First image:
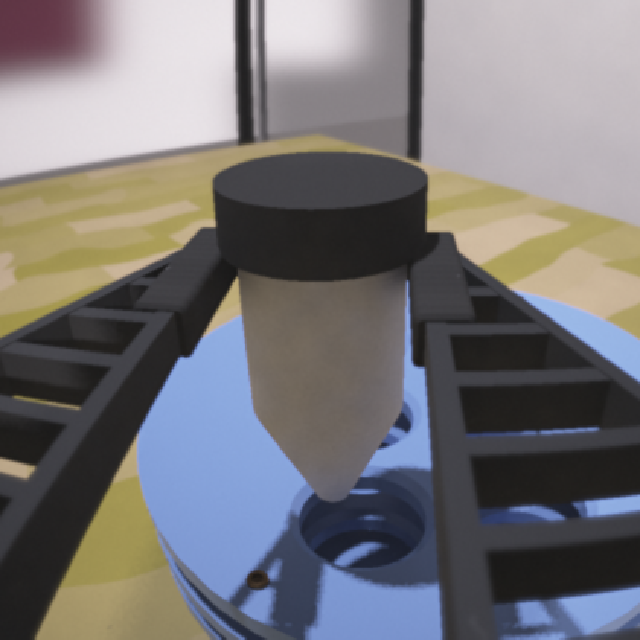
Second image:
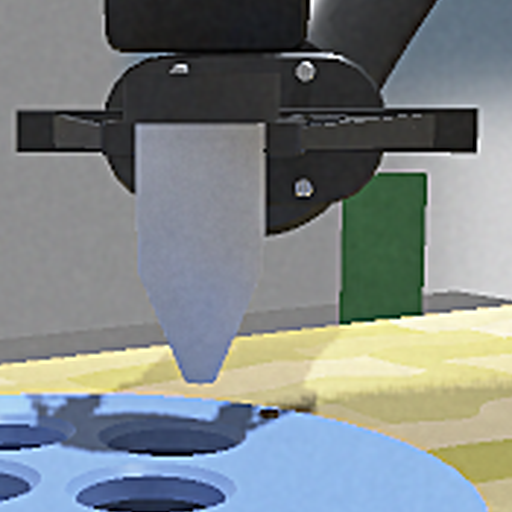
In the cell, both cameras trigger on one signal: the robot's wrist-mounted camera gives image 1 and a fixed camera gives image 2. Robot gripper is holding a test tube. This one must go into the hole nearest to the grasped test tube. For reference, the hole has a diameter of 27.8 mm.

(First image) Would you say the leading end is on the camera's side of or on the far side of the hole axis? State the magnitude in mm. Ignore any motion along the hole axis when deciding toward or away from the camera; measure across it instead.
3 mm to the camera's side

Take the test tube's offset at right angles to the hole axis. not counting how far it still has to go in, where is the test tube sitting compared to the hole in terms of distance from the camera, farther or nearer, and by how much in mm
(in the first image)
nearer, 3 mm
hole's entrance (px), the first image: [362, 513]
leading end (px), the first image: [332, 490]
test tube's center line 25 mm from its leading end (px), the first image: [327, 393]
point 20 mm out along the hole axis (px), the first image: [361, 448]
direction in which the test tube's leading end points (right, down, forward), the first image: [-0.01, 0.95, 0.30]
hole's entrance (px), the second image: [171, 436]
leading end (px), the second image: [199, 380]
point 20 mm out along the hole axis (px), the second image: [171, 344]
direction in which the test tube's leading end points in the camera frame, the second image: [0.01, 0.98, 0.18]
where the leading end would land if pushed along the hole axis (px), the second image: [199, 432]
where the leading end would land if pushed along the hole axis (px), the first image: [335, 525]

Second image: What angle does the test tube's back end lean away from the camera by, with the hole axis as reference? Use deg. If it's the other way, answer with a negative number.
0
